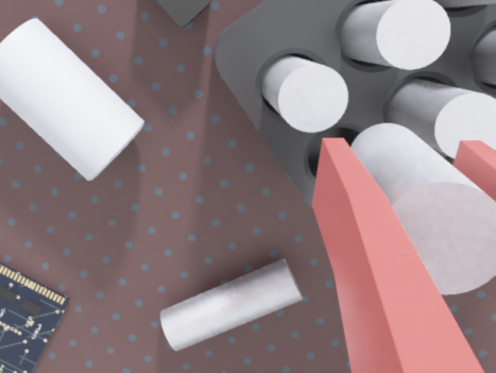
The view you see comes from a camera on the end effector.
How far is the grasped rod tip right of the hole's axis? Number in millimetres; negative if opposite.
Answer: 1.3

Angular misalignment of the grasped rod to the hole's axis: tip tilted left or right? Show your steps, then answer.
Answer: Tip at [385, 158]
50 mm back along its center line: [425, 214]
If it were straight, that would be at [475, 221]
The difference has a component of 49.0 px left
At about 5.54 px/mm, that's 49.0 / 5.54 = 8.8 mm
Its tail end leans asin(8.8 / 50) = 10° that way, so its tip points right
So: Right

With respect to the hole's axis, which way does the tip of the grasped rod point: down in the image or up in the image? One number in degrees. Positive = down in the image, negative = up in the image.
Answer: 1

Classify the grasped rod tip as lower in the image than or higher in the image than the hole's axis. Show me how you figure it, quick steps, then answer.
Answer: Tip at [385, 158], hole at [341, 159]
Gap along the axis ≈ 40.0 mm
Pushed straight in, it lands at [347, 131]
Its miss has a component of 28.7 px up in the image
Scale that way ≈ 2.76 px/mm
Offset = 28.7 / 2.76 = 10.4 mm
So: Higher
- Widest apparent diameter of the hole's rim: 66 px
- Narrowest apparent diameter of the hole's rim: 61 px
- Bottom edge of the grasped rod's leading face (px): [382, 192]
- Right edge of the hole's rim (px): [374, 160]
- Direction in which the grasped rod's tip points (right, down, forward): [0.26, -0.19, 0.95]
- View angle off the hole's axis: 20 degrees
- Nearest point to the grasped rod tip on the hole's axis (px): [377, 193]
